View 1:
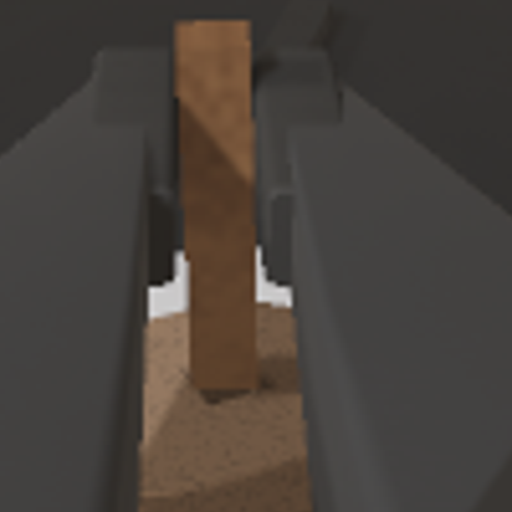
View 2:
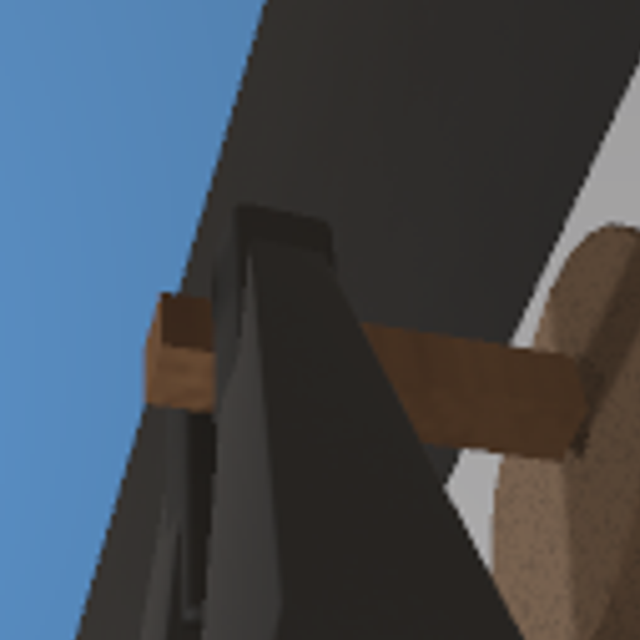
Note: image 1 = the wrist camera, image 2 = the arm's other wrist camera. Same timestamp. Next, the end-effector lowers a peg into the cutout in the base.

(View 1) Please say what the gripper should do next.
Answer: Twist the peg 25° anticlockwise, as seen from its back end. Then push it straight in.
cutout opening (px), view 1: [227, 377]
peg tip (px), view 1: [224, 370]
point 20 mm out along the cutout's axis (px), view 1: [226, 215]
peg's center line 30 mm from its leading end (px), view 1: [215, 120]
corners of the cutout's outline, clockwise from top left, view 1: [182, 368], [242, 352], [273, 385], [211, 402]
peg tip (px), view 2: [566, 408]
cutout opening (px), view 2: [578, 404]
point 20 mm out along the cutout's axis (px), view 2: [373, 367]
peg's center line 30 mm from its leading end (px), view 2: [253, 361]
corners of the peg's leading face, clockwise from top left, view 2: [572, 355], [588, 408], [560, 462], [545, 408]
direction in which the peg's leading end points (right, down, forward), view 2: [0.97, 0.16, 0.17]
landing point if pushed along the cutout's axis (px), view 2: [578, 410]
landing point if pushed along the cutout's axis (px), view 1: [224, 379]
